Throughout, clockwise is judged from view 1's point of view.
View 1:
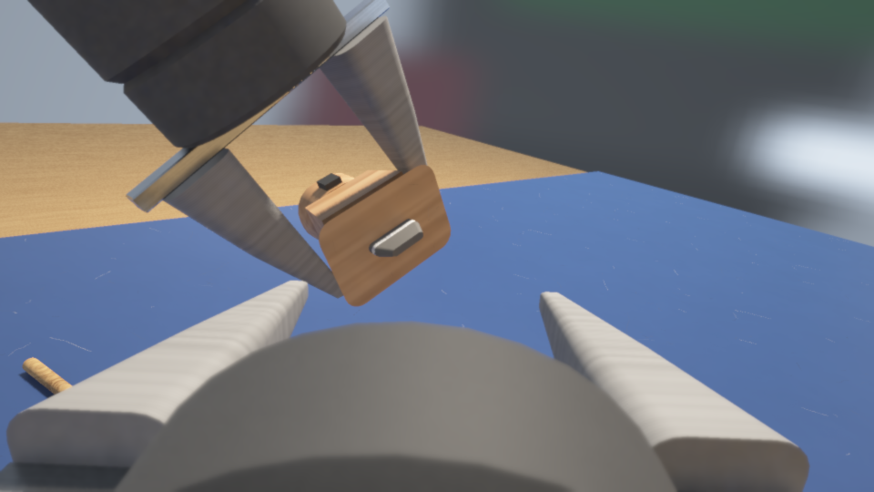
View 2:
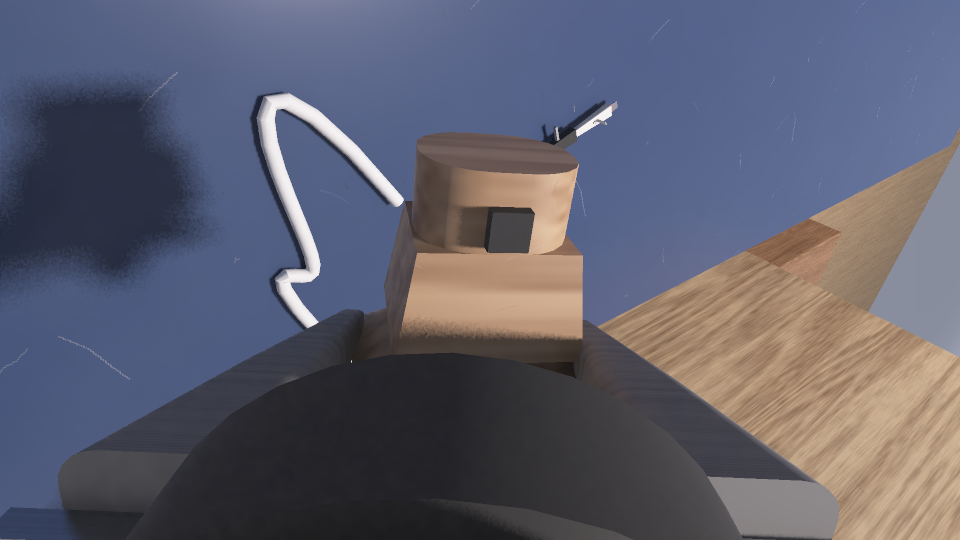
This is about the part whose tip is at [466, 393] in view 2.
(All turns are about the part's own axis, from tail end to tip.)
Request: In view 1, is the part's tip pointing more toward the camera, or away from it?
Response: toward
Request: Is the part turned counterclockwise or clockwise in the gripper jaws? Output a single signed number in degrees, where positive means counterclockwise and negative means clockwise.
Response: -12.3
